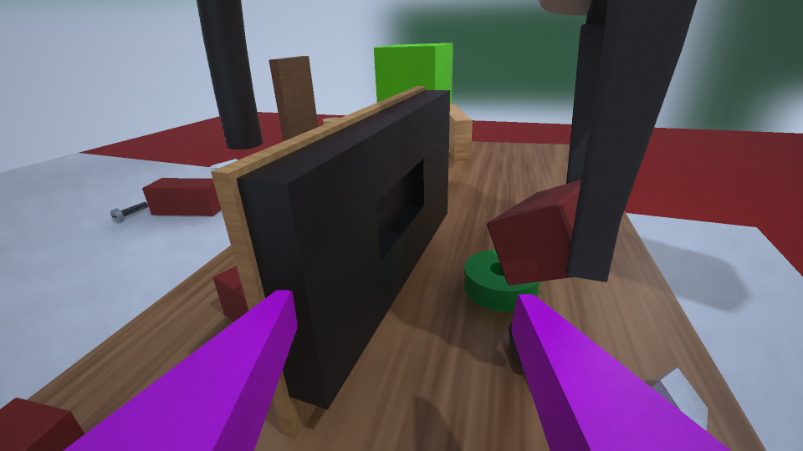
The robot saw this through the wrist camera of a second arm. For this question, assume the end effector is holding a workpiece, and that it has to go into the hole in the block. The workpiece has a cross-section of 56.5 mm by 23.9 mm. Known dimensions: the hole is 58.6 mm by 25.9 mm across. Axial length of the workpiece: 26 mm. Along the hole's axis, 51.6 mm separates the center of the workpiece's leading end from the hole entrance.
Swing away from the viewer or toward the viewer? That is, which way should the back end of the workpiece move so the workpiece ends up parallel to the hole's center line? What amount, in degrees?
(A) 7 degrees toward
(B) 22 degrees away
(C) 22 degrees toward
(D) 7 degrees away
B
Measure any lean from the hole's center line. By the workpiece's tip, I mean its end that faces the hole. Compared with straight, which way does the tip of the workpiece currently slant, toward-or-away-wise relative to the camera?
Away from the camera
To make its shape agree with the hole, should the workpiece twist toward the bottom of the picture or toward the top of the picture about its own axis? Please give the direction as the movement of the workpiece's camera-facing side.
down
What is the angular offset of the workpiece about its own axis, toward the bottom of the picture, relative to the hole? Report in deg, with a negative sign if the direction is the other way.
-12
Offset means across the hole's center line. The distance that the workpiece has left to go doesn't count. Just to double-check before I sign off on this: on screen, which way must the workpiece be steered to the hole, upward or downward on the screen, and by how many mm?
Upward, 6 mm
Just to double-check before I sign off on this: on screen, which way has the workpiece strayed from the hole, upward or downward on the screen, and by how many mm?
Downward, 6 mm
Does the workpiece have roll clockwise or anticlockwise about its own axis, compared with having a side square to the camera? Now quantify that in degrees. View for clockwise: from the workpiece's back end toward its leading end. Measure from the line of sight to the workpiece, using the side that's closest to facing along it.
11 degrees anticlockwise
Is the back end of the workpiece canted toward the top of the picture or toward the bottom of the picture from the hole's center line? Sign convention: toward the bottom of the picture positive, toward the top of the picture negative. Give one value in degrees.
-20
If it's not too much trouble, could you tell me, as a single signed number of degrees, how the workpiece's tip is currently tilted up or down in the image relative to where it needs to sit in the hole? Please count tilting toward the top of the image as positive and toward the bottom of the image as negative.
-20°
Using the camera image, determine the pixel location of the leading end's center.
(522, 233)
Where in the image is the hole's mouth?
(404, 204)
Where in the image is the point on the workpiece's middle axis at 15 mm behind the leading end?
(559, 225)
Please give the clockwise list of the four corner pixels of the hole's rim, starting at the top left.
(375, 203), (423, 158), (424, 205), (380, 262)
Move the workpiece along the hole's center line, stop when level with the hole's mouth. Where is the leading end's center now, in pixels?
(405, 217)
